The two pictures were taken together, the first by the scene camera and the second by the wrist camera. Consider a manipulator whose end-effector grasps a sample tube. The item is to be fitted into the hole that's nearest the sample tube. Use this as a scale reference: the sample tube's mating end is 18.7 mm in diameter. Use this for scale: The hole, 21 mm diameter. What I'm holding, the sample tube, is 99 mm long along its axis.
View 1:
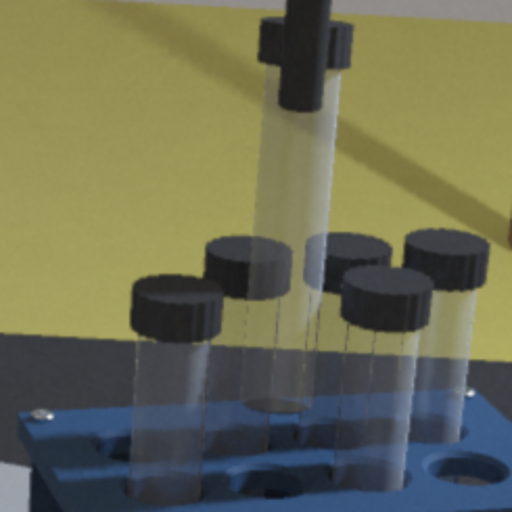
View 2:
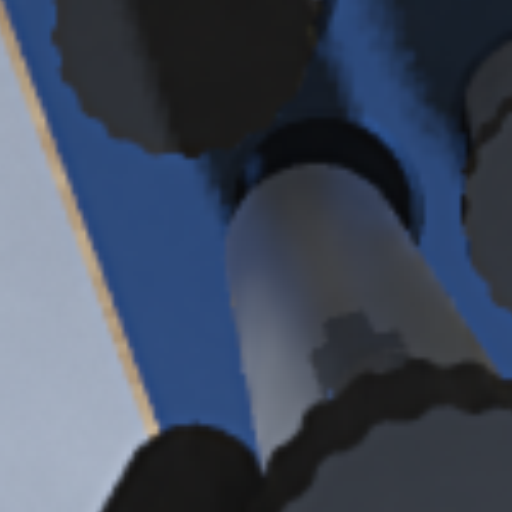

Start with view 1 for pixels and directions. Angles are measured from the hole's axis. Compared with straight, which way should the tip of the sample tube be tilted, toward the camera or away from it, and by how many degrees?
Away from the camera, 8°
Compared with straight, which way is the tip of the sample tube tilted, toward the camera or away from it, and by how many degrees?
Toward the camera, 8°
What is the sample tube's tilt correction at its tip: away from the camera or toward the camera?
The tip needs 8° away from the camera.
